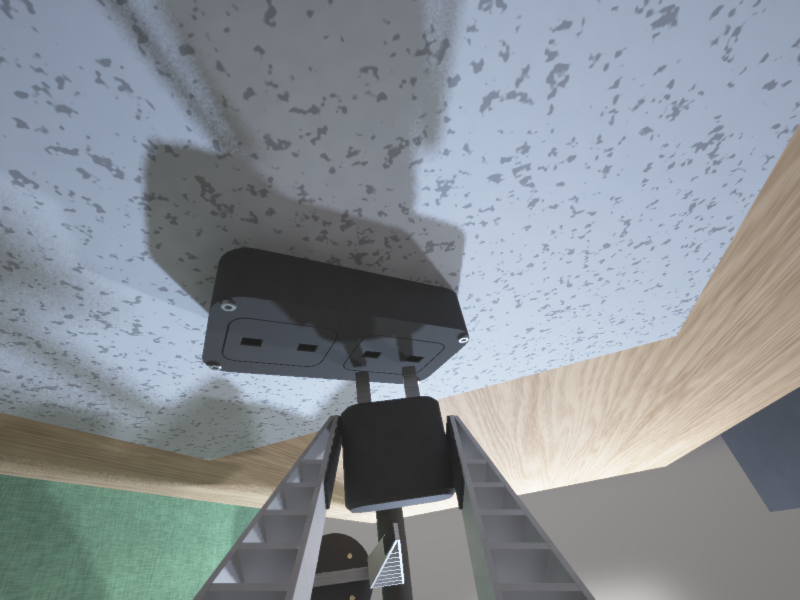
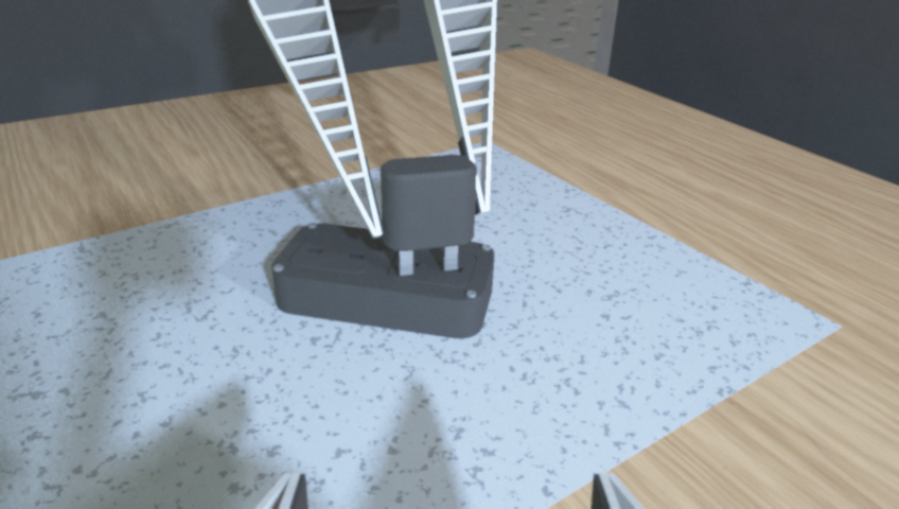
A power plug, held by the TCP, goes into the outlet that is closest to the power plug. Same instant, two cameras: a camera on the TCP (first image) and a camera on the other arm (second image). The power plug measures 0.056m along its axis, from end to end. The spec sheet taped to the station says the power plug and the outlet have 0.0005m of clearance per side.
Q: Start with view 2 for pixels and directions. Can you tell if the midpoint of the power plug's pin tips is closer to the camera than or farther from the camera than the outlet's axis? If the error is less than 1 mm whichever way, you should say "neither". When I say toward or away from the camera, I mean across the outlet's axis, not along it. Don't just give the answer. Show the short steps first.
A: View 2: tip at (428, 271), outlet at (432, 265)
View 1: tip at (385, 370), outlet at (393, 357)
Let g be the gap along the axis, d the offset away from view 2's camera, and s the offset to the right in view 2
s ≈ -2.4 mm
In view 2 it looks -2.8 mm out along the axis: 0.85 g + 0.53 d = -2.8
In view 1 it looks 5.6 mm out along the axis: 0.89 g - 0.43 d + 0.14 s = 5.6
Solving: g = 2.3 mm, d = -9.0 mm
Answer: Closer
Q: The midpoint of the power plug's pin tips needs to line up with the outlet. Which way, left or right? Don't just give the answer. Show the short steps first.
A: Tip at (428, 271), outlet at (432, 265)
Gap along the axis ≈ 2.2 mm
Pushed straight in, it lands at (428, 274)
Its miss has a component of 4.8 px left
Scale that way ≈ 2.02 px/mm
Offset = 4.8 / 2.02 = 2.4 mm
Answer: Right
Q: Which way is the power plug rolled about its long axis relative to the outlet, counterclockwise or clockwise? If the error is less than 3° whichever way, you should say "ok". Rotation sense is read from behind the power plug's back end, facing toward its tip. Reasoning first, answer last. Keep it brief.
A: Across its tip, its midline runs from (399, 274) to (456, 267)
Matched to the outlet, that would run from (400, 267) to (456, 274)
So it's rolled about 25° counterclockwise
Answer: Counterclockwise
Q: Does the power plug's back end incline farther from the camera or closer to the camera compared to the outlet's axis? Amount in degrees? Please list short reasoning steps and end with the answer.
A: Tip at (428, 271)
50 mm back along its center line: (428, 177)
If it were straight, that would be at (429, 177)
The difference has a component of 0.0 px closer to the camera
At about 0.93 px/mm, that's 0.0 / 0.93 = 0.0 mm
Its back end leans asin(0.0 / 50) = 0° that way
Answer: 0°
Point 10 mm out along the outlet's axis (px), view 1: (396, 377)
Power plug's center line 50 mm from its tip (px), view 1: (399, 485)
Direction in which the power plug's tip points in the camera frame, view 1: [-0.13, -0.80, 0.58]
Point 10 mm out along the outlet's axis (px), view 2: (433, 248)
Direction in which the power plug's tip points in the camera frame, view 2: [-0.02, 0.86, 0.51]
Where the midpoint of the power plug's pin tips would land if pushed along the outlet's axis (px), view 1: (384, 366)
